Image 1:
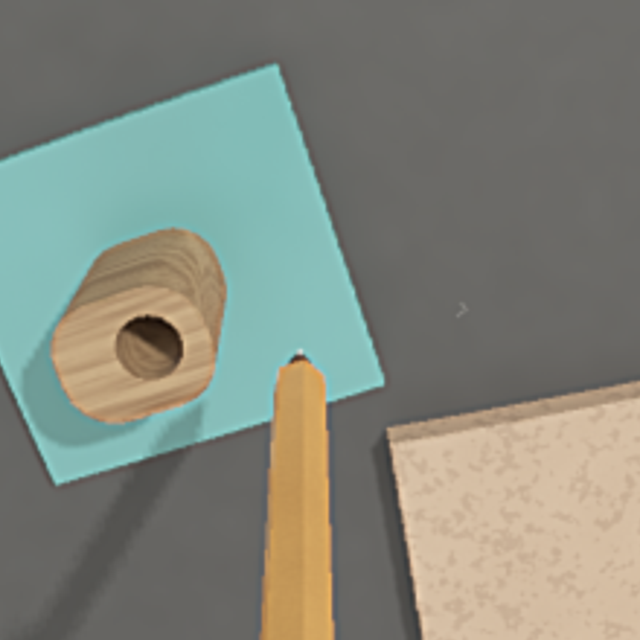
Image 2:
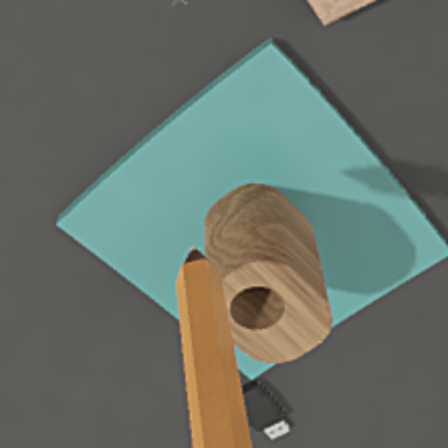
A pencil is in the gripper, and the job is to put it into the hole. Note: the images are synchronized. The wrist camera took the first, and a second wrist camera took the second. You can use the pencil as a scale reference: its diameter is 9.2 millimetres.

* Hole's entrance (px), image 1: x=149, y=347
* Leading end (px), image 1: x=299, y=352
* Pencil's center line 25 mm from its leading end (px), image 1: x=298, y=418
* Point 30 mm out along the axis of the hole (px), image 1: x=129, y=410
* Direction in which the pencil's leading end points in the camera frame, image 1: [-0.01, -0.38, 0.93]
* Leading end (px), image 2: x=193, y=247
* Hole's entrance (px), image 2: x=257, y=308
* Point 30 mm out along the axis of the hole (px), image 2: x=264, y=386
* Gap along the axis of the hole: 1.20 cm
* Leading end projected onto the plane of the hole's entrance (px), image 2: x=194, y=221
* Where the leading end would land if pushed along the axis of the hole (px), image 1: x=299, y=330
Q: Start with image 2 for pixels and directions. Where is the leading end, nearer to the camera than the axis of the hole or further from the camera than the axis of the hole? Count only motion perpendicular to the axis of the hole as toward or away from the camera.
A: Nearer
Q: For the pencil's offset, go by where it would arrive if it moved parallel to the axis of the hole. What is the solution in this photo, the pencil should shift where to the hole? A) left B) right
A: B
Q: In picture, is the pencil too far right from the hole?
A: No
